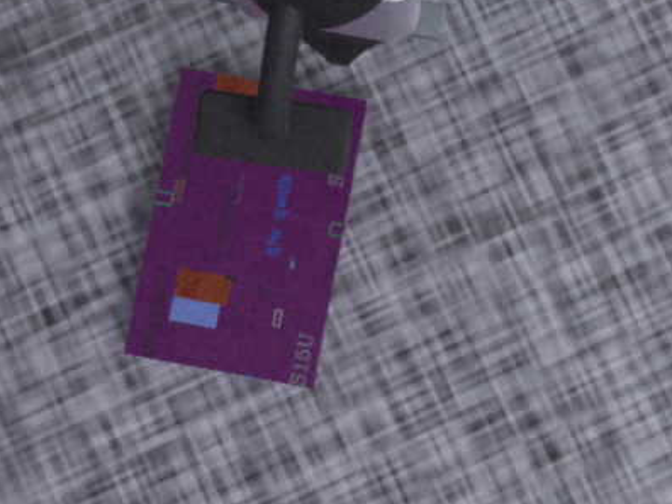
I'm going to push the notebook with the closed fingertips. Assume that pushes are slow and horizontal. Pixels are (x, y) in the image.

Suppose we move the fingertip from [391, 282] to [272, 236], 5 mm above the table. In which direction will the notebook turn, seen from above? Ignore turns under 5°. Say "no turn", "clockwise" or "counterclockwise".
no turn
